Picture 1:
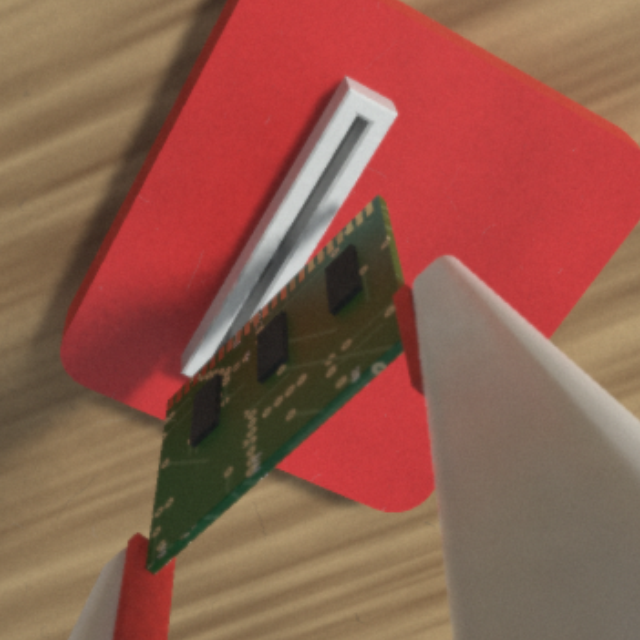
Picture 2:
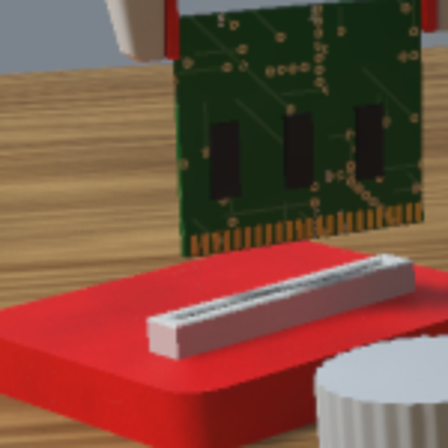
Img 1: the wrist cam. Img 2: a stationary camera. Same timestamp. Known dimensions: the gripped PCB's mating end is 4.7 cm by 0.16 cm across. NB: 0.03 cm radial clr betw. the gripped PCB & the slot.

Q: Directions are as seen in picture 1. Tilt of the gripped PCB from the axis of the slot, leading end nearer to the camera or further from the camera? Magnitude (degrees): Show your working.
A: If it were straight, the gripped PCB would be seen about 28° from end-on
It's seen about 27° from end-on
Its rear end leans 28 - 27 = 1° nearer to the camera, so its leading end points further from the camera
=> Further, 1 degree

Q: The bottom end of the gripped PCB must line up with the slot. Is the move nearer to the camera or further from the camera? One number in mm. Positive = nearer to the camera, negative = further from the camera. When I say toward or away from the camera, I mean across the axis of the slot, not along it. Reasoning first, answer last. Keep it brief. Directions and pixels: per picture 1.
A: Picture 1: leading end at (271, 305), slot at (283, 252)
Picture 2: leading end at (305, 239), slot at (285, 287)
Let g be the gap along the axis, d the offset away from picture 1's camera, and s the offset to the right in picture 1
s ≈ -3.0 mm
In picture 1 it looks 7.5 mm out along the axis: 0.43 g + 0.9 d + 0.02 s = 7.5
In picture 2 it looks 8.3 mm out along the axis: 0.97 g + 0.25 d + 0.07 s = 8.3
Solving: g = 7.5 mm, d = 4.8 mm
=> +4.8

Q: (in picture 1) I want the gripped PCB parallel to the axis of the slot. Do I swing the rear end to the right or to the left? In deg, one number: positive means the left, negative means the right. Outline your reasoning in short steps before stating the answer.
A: Leading end at (271, 305)
30 mm back along its center line: (272, 408)
If it were straight, that would be at (285, 411)
The difference has a component of 12.1 px to the left
At about 7.67 px/mm, that's 12.1 / 7.67 = 1.6 mm
Its rear end leans asin(1.6 / 30) = 3° that way, so its leading end points to the right
=> -3

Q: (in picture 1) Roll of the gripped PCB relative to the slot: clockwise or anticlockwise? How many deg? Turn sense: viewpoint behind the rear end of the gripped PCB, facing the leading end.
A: Clockwise, 14 degrees
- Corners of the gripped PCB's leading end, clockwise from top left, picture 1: (169, 397), (375, 195), (383, 202), (177, 403)
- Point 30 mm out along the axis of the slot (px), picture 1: (298, 348)
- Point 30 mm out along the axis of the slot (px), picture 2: (273, 121)
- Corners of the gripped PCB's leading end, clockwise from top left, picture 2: (183, 256), (417, 221), (421, 223), (186, 258)
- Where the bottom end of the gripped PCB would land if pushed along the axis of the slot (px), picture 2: (308, 280)
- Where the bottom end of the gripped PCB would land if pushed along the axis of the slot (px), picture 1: (268, 282)
